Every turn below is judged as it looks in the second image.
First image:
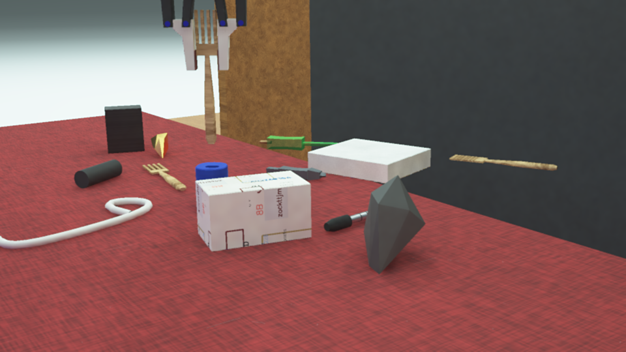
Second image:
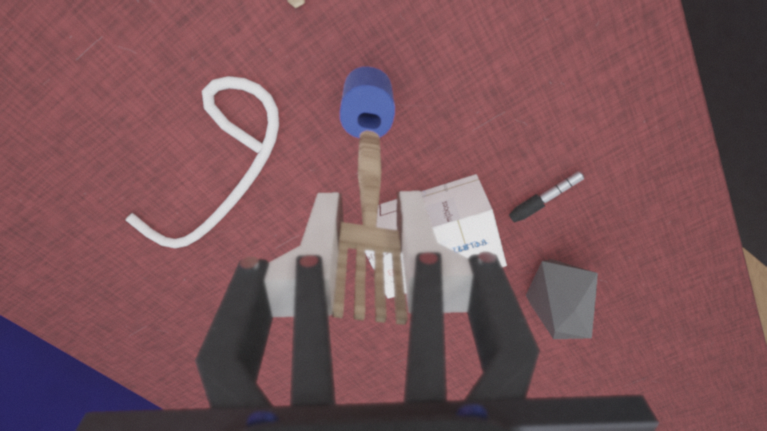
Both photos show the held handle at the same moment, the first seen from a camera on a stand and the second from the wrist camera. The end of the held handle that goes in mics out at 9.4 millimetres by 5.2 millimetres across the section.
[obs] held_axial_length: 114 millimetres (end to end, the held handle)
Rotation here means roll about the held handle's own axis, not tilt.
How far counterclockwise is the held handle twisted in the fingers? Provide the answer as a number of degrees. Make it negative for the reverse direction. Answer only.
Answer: -11

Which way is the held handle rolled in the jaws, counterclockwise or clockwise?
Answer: clockwise
